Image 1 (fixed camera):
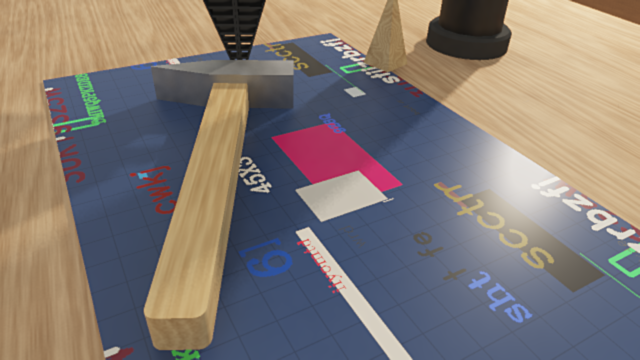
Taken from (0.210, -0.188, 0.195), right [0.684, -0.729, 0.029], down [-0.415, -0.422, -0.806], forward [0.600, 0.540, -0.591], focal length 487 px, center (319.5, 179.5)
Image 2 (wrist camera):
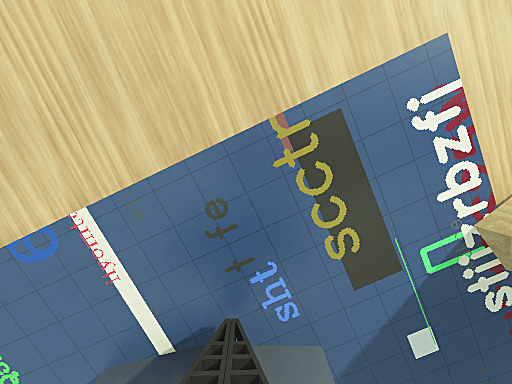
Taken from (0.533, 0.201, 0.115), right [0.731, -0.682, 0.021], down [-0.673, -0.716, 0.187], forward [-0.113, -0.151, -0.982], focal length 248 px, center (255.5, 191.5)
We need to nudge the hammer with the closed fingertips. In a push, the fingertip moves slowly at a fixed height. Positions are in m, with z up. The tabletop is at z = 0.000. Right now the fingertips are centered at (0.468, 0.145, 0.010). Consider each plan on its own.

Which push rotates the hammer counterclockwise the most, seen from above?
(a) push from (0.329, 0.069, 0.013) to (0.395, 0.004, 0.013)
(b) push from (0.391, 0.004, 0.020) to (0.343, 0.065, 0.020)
(a)

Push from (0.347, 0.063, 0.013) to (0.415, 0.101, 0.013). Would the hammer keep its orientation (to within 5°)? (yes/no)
no

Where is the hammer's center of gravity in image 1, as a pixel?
(235, 92)

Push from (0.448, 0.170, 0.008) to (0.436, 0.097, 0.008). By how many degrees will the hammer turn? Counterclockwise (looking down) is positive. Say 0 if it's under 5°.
0

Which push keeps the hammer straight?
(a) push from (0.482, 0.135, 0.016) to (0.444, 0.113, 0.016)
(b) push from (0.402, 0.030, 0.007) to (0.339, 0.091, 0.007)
(a)

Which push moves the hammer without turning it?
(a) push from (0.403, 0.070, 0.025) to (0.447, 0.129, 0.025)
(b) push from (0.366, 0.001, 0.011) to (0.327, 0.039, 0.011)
(a)

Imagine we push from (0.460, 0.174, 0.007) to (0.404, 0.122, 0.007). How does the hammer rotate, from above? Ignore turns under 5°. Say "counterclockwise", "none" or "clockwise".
counterclockwise

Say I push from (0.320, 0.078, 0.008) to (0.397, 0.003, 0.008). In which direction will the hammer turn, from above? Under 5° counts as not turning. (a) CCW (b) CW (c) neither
a

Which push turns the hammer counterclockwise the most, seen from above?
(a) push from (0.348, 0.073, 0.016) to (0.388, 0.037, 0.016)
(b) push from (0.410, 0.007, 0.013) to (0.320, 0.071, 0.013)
(a)

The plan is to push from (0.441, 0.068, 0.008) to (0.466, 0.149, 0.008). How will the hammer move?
It slides, and turns counterclockwise by about 40° (seen from above).
